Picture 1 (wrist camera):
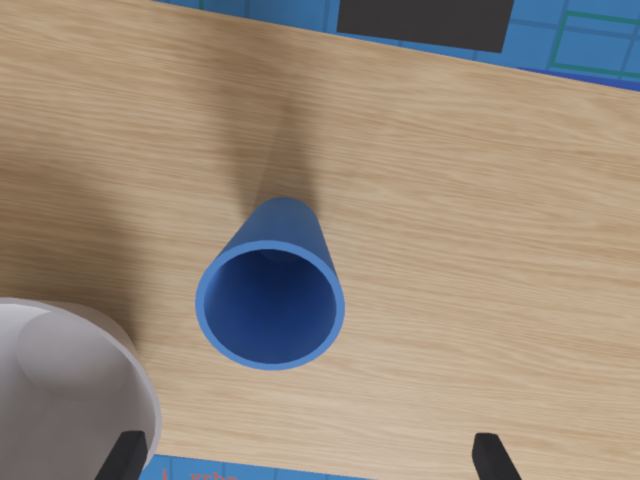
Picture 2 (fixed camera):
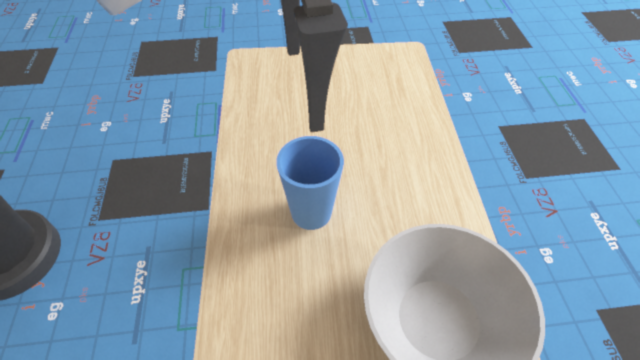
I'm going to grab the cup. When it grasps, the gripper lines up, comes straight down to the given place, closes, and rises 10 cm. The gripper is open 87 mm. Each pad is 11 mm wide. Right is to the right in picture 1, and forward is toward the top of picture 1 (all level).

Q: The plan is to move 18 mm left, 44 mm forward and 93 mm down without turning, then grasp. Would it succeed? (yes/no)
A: no

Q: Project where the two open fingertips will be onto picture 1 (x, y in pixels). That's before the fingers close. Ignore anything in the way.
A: [165, 185] and [373, 188]

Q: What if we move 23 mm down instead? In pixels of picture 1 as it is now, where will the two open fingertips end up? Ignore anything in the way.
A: [171, 384] and [449, 386]
